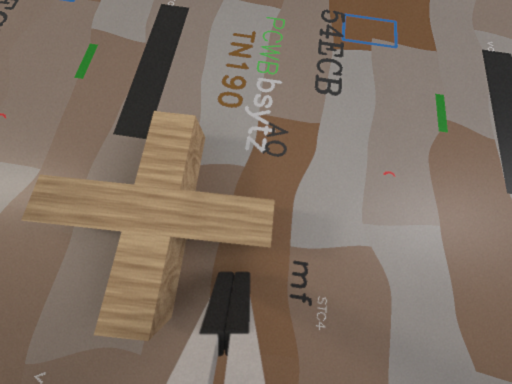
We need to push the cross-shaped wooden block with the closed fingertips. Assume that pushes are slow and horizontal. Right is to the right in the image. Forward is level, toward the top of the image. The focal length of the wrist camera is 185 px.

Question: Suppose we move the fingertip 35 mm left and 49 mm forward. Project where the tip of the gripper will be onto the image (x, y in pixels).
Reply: [183, 200]

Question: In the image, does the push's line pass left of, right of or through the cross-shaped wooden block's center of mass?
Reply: Right of it

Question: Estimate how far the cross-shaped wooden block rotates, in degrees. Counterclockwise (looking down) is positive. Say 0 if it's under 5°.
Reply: 14

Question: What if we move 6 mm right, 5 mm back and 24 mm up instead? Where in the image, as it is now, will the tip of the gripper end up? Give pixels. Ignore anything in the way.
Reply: [241, 302]

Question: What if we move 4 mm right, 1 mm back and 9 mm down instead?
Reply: [241, 277]

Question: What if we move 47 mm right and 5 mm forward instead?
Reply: [310, 270]
